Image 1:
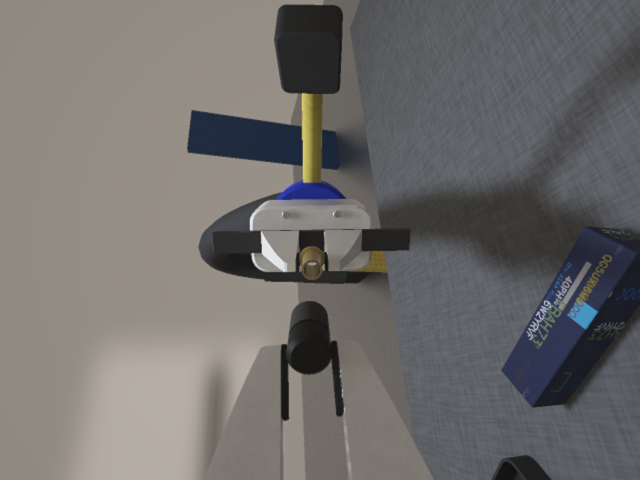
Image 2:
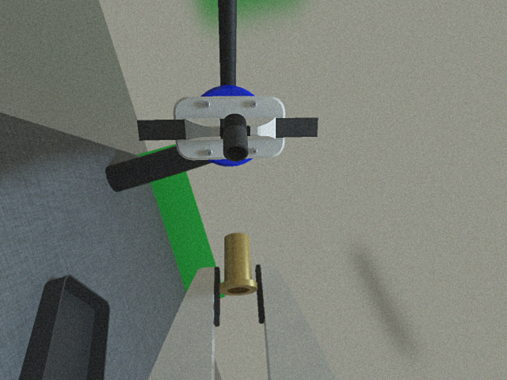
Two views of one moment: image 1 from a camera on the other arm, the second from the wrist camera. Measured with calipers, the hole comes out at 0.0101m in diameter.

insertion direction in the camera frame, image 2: [-0.07, -0.81, 0.58]
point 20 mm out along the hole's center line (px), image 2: (237, 186)
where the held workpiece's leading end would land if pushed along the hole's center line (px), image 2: (233, 151)
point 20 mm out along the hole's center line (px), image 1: (309, 294)
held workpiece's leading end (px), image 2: (236, 238)

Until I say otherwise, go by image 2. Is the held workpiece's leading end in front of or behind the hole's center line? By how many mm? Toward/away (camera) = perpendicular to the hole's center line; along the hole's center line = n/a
1.6 mm in front

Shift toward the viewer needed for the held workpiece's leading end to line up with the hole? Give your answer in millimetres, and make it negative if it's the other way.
-1.6
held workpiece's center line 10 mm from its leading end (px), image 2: (237, 263)
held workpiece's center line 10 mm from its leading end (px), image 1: (311, 263)
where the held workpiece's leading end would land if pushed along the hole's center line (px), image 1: (312, 313)
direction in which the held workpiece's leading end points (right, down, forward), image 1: [0.02, 0.23, -0.97]
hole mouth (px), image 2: (235, 153)
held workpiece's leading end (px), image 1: (312, 270)
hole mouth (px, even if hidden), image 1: (309, 317)
